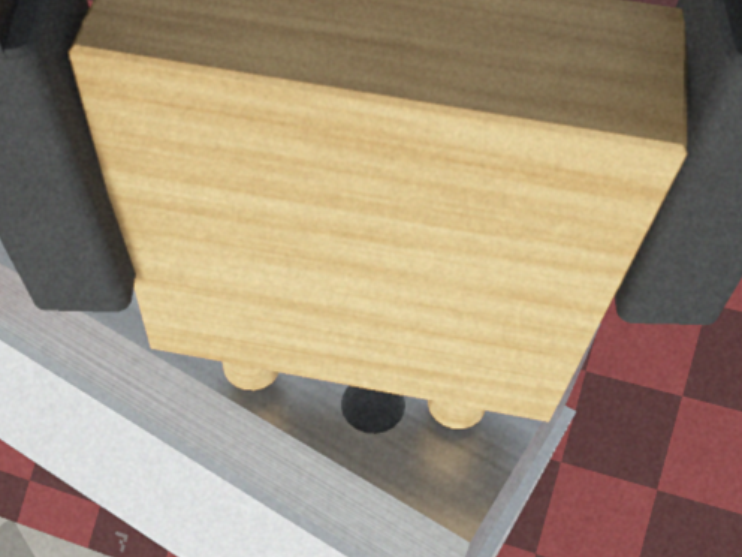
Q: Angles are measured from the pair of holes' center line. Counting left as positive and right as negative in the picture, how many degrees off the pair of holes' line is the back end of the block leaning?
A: -2°
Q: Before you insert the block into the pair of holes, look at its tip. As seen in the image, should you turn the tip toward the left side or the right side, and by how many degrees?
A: The right side, 2 degrees
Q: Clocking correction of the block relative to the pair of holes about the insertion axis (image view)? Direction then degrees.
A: CW 22 deg
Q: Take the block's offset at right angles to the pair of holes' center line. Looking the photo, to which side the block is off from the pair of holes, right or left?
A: Right
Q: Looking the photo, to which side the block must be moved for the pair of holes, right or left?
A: Left
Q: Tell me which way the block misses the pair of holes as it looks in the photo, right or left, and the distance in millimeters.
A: Right, 8.6 millimeters
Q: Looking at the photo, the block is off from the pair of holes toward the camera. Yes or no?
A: Yes
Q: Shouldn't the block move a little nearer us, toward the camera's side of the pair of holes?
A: No
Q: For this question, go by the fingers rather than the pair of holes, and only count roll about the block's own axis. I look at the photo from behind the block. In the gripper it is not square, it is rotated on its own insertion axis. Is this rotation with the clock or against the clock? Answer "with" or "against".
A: with
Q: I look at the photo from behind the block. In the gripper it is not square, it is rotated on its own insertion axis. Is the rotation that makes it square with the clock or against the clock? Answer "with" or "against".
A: against
